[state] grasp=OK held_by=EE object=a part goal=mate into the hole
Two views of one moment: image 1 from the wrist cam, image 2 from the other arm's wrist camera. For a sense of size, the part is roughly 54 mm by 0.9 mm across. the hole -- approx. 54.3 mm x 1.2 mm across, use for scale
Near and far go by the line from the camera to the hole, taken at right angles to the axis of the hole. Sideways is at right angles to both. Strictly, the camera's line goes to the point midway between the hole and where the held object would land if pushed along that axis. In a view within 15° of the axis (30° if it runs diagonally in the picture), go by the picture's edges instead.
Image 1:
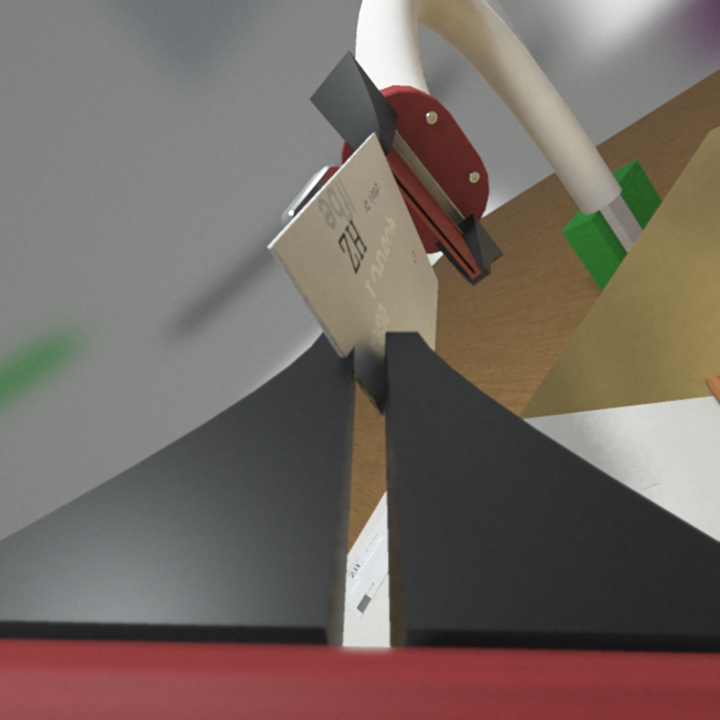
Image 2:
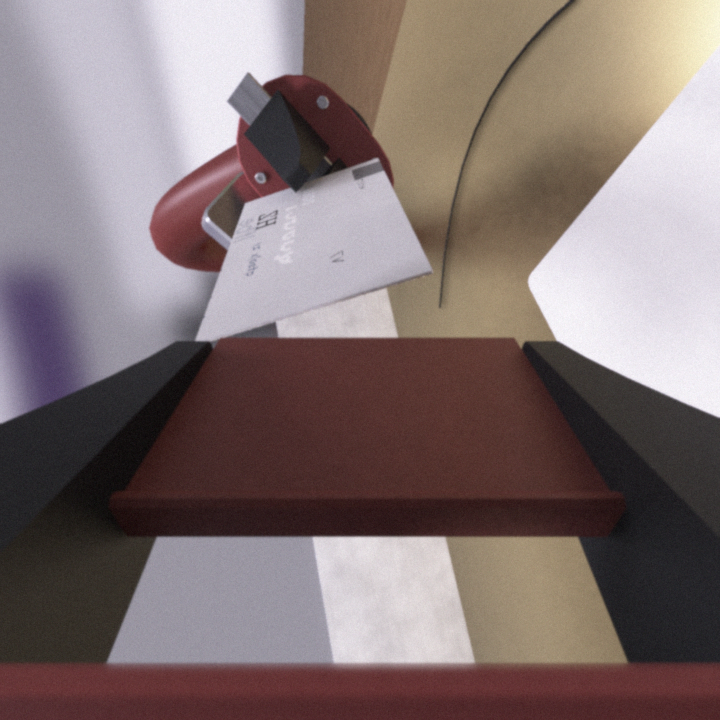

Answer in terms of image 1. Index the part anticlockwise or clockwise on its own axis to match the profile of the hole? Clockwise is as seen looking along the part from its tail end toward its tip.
anticlockwise
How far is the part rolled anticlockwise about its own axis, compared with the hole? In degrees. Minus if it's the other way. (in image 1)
-16
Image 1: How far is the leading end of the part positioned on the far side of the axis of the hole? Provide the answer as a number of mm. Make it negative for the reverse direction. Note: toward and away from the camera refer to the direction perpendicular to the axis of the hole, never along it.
-10
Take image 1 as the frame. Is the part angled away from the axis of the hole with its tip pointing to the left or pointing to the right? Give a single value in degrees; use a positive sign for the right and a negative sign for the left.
9
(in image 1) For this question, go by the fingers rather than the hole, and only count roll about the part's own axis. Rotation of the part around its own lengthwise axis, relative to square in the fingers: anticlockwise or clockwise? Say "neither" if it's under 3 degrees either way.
anticlockwise
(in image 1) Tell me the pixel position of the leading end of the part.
[408, 215]
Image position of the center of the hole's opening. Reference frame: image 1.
[434, 224]
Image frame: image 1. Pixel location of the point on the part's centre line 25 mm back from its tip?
[401, 244]
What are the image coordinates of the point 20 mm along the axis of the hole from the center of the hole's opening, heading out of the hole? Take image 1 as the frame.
[442, 246]
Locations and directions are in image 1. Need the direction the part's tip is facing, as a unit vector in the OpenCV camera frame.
[0.17, -0.62, 0.77]
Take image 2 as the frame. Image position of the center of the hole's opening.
[367, 346]
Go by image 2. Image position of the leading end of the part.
[310, 309]
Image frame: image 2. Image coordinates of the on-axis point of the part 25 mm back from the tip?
[310, 255]
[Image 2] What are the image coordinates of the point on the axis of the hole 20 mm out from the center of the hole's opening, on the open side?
[367, 302]
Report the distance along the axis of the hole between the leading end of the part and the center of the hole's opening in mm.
9 mm
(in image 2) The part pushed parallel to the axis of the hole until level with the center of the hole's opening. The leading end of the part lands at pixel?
[303, 332]
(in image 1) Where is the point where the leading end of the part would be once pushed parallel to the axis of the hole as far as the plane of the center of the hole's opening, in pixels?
[406, 206]
